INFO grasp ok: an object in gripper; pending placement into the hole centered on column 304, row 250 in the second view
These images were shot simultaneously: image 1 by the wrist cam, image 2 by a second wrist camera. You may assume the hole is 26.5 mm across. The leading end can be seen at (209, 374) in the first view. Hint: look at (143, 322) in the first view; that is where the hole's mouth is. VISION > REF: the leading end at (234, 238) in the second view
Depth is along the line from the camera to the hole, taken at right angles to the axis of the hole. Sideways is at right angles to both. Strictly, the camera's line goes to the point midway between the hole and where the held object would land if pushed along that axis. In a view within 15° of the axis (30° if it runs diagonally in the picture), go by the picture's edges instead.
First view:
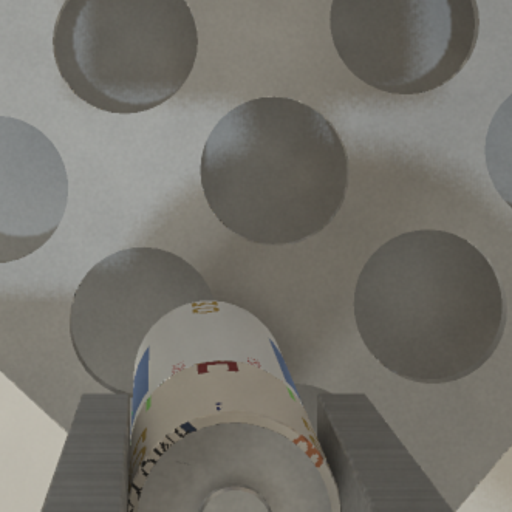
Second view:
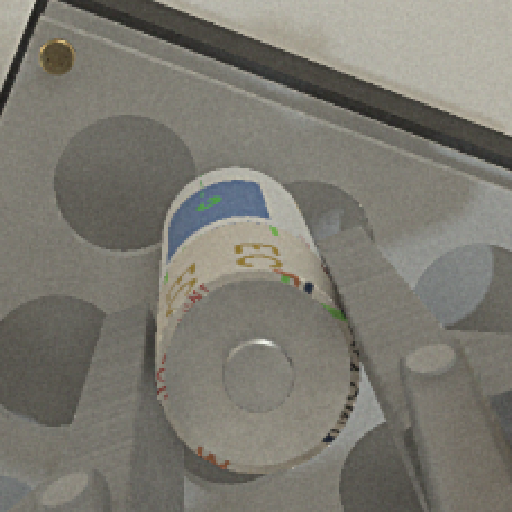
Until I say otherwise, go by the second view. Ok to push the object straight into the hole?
Not yet. Swing the object's back end 3° right and 5° away from the camera, pivoting on its leading end. Move the object 11 mm right and 9 mm away from the camera. Then slide it straight in.
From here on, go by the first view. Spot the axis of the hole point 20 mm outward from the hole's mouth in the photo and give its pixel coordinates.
(135, 349)
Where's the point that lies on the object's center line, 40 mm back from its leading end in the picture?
(227, 481)
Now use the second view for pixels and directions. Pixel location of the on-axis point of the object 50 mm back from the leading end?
(257, 372)
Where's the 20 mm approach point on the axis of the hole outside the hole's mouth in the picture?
(331, 299)
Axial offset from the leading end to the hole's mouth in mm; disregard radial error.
3 mm
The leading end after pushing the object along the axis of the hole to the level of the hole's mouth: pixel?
(232, 232)
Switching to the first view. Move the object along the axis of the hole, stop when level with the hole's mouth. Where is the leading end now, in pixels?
(208, 370)
